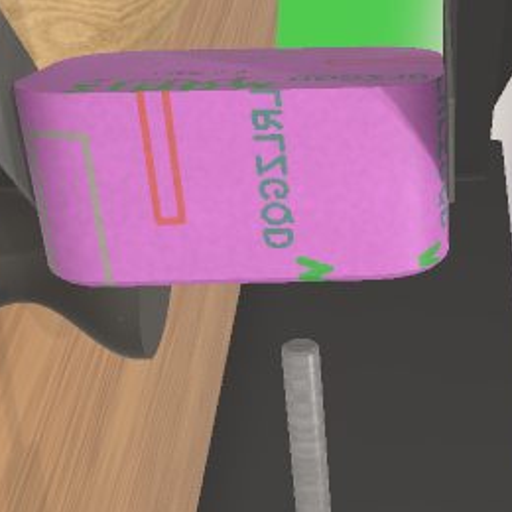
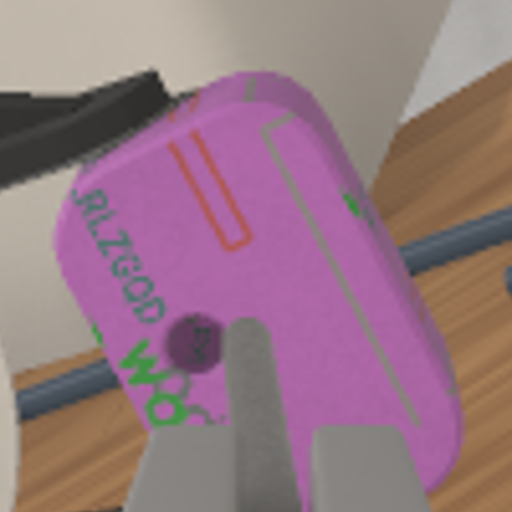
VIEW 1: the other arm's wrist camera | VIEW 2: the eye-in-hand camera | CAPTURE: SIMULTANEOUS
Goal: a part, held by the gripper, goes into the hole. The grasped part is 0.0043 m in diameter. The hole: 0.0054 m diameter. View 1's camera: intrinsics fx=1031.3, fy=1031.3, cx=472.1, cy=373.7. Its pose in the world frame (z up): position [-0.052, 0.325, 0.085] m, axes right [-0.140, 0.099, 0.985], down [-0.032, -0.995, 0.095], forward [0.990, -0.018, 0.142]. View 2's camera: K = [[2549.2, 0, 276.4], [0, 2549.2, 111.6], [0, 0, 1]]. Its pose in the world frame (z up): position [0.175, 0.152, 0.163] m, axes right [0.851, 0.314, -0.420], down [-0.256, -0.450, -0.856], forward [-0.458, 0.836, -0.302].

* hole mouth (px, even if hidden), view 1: (271, 259)
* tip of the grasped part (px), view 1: (299, 345)
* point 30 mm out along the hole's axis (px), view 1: (295, 503)
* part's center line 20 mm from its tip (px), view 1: (311, 488)
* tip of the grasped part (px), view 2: (246, 340)
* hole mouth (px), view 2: (196, 346)
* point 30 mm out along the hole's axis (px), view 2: (178, 446)
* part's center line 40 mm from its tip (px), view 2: (266, 480)
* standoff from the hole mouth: 12.6 mm
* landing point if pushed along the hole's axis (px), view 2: (250, 303)
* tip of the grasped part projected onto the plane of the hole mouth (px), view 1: (290, 240)
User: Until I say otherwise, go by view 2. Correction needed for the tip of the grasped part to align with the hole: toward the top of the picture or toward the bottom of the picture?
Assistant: down
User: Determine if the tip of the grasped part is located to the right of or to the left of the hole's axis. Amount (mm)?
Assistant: right, 4.9 mm
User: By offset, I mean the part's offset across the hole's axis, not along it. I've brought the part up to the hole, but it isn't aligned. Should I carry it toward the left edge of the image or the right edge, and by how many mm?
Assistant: The left edge, 4.9 mm
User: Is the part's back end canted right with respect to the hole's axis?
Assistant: yes
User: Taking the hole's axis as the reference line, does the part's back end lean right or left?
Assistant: right
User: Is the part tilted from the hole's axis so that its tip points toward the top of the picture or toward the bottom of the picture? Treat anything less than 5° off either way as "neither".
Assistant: neither
